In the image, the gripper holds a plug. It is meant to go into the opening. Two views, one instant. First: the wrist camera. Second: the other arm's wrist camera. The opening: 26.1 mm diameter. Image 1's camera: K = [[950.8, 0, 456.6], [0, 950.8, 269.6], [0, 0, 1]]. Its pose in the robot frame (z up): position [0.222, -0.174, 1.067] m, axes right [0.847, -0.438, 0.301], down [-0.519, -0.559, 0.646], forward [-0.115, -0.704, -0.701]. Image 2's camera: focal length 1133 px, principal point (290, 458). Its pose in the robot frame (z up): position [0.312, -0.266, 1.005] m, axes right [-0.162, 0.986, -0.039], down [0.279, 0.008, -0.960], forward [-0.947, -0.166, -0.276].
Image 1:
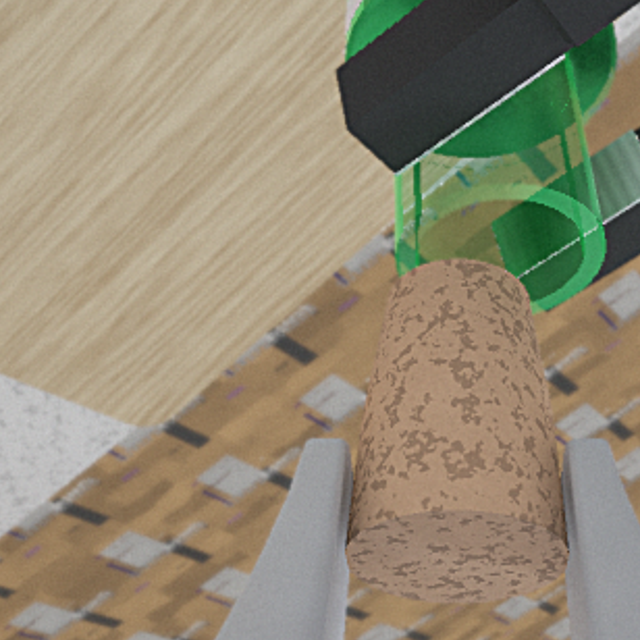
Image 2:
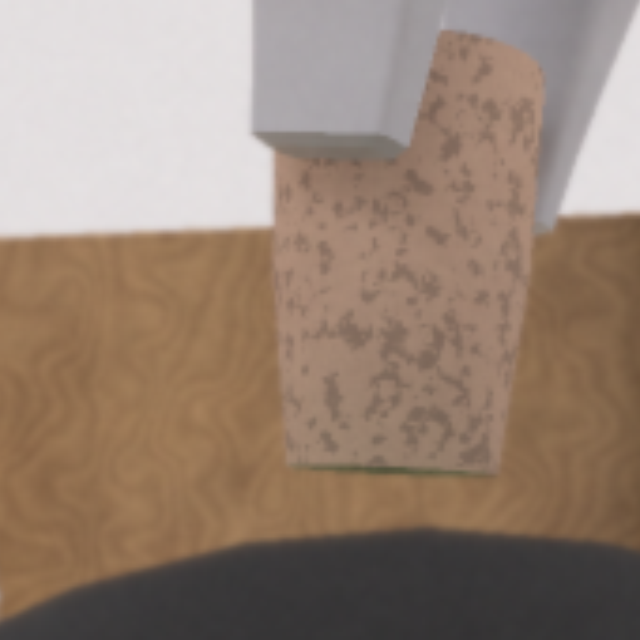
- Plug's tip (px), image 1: (458, 305)
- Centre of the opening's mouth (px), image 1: (500, 257)
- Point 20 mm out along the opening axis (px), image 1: (511, 366)
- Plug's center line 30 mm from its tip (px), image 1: (457, 491)
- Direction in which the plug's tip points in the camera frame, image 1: [0.01, -0.76, 0.65]
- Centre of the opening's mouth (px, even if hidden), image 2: (350, 567)
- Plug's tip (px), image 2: (391, 471)
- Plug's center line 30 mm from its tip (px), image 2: (404, 173)
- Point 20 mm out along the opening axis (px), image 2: (350, 356)
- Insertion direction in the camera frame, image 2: [0.00, 1.00, -0.01]
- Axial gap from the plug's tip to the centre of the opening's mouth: 9.2 mm
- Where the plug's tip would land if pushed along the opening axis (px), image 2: (391, 563)
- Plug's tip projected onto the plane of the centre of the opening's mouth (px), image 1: (455, 257)
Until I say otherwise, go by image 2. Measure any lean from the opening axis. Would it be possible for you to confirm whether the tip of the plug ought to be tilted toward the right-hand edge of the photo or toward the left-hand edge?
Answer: It ought to be tilted toward the right-hand edge.
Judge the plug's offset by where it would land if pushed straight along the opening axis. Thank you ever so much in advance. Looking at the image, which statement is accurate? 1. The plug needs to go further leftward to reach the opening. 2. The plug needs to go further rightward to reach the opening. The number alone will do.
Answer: 1
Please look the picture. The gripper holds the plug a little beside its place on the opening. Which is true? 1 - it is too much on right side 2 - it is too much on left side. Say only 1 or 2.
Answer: 1
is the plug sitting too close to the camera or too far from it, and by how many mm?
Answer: too far from the camera, 5.7 mm
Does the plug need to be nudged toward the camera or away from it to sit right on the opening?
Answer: Toward it
